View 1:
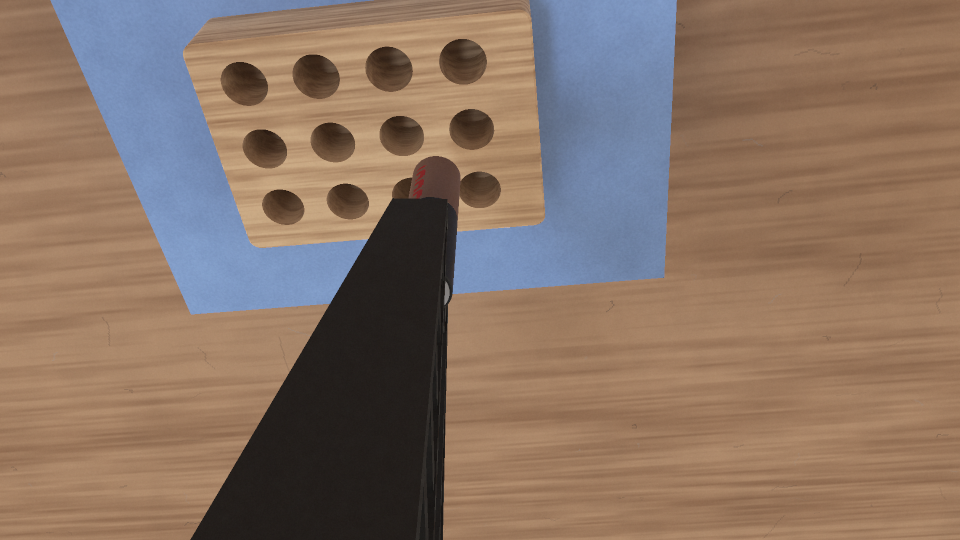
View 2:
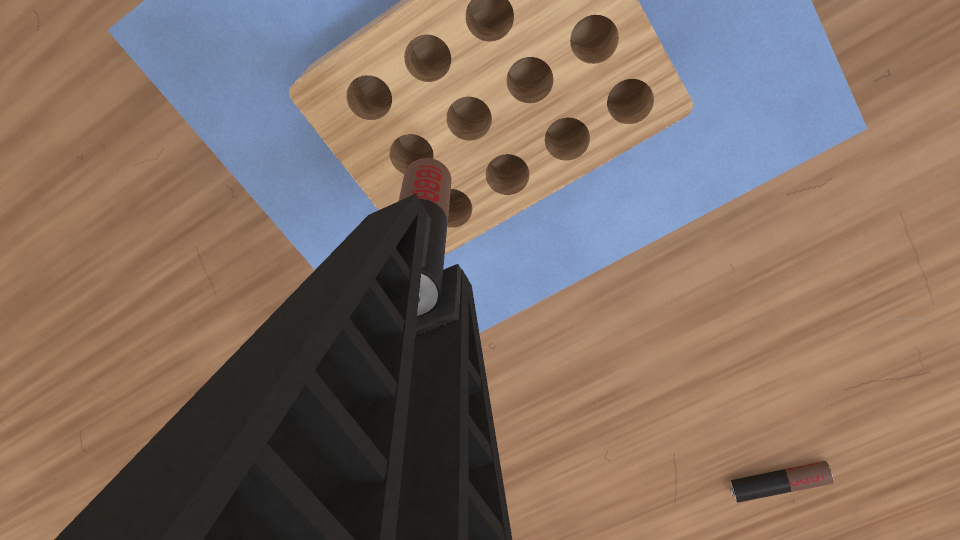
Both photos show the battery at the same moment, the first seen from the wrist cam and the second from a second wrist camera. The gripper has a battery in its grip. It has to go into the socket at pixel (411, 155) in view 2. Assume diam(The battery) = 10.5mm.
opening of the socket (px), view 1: [471, 129]
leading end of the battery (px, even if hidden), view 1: [436, 177]
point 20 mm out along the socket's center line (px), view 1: [469, 171]
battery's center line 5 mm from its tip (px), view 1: [435, 187]
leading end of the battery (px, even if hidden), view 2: [427, 178]
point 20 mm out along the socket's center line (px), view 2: [401, 187]
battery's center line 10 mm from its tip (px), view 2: [424, 200]
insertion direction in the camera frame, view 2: [0.04, -0.49, 0.87]
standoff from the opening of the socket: 22.6 mm
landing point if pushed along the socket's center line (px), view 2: [436, 143]
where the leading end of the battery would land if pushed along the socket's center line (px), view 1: [442, 129]
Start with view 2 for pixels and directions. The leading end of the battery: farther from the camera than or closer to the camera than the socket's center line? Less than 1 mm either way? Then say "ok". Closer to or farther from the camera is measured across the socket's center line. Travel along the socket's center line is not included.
closer
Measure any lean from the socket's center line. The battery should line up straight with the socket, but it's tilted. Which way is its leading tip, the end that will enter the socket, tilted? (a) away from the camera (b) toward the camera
b
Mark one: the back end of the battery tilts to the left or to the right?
right
